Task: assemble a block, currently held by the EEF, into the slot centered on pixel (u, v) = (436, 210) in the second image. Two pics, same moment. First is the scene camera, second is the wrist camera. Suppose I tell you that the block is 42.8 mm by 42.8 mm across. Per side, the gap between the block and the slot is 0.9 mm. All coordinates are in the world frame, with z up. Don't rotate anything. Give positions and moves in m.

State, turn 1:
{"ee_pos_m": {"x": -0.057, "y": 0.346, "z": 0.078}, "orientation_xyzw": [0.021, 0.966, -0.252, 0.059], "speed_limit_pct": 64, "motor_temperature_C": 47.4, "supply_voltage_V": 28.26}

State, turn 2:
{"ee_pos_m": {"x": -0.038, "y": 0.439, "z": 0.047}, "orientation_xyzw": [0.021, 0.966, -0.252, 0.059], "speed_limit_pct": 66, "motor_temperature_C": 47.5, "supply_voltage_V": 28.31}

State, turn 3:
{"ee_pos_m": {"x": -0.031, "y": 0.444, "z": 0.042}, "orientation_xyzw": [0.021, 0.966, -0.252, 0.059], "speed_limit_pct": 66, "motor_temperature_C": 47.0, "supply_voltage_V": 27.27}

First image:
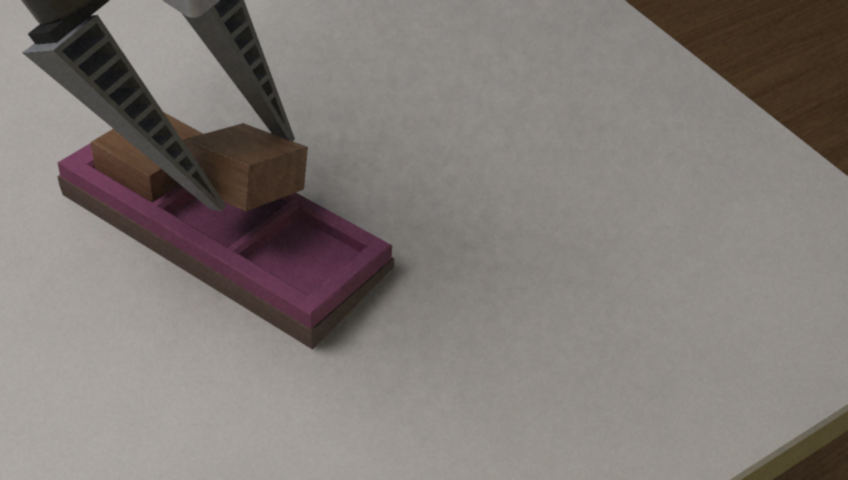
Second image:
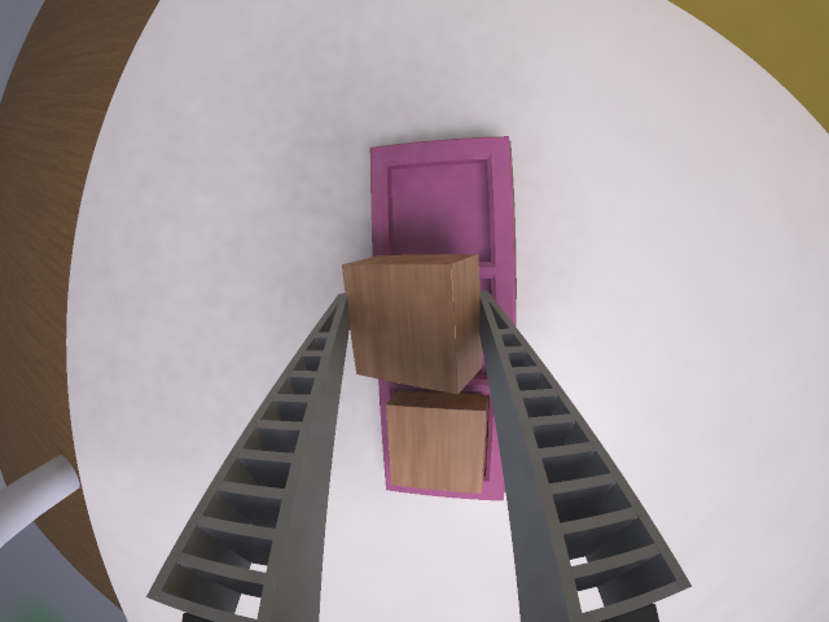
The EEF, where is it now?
{"x": -0.031, "y": 0.444, "z": 0.042}
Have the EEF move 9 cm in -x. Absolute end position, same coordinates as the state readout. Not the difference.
{"x": -0.121, "y": 0.444, "z": 0.042}
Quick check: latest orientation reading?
[0.021, 0.966, -0.252, 0.059]
